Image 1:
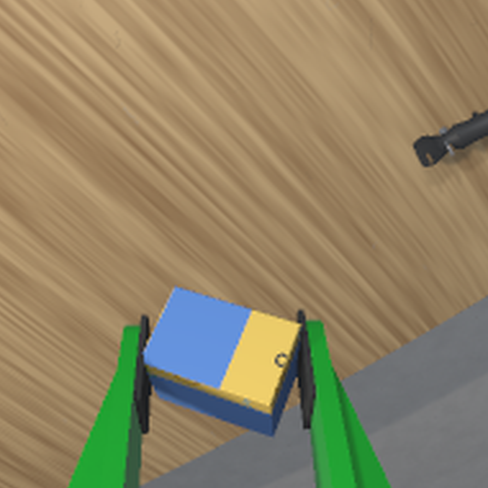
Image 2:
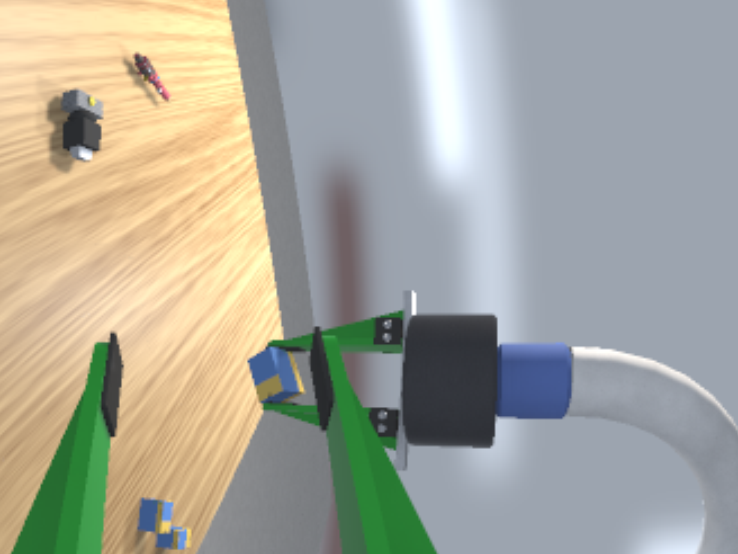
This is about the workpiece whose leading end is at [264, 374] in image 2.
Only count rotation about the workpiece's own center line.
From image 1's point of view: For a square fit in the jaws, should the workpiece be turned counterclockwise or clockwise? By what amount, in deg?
counterclockwise, 23.0 deg
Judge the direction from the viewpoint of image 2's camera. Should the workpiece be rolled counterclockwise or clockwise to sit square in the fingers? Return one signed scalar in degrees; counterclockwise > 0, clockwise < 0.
-23.0
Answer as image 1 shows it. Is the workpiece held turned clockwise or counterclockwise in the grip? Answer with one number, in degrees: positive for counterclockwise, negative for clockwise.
-23.0
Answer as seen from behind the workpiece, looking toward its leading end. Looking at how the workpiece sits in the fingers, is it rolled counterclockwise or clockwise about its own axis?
clockwise
